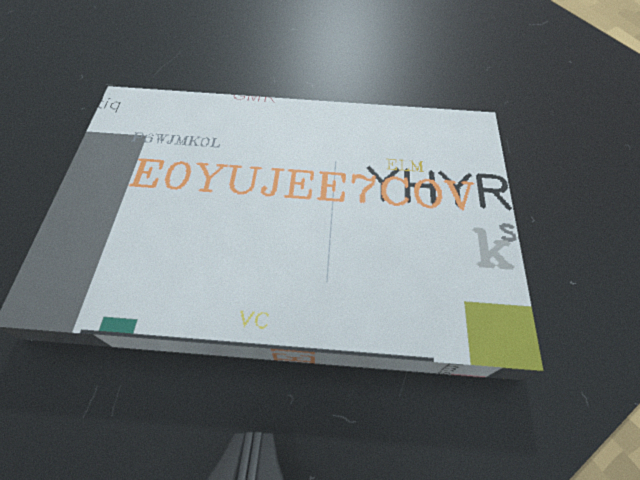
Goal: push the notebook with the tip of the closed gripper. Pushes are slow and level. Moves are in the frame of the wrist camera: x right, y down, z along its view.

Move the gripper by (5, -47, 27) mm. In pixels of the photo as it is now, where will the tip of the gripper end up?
(286, 251)

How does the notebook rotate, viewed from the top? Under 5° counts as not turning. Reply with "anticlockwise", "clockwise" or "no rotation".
no rotation
